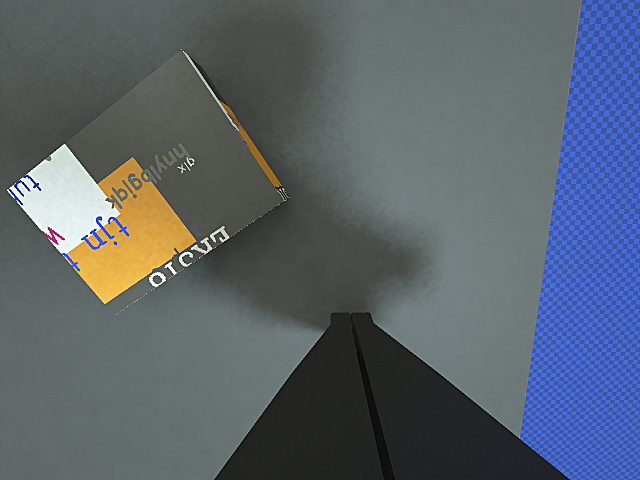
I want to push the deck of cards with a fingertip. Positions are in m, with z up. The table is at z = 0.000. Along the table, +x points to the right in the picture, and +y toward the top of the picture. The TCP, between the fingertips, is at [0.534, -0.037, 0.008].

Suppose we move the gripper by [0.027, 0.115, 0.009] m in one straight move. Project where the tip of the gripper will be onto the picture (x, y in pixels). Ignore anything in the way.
[445, 22]

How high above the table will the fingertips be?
0.017 m

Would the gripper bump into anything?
No

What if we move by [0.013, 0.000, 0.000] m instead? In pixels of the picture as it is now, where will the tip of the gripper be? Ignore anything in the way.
[381, 332]

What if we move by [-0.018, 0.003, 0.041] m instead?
[300, 391]
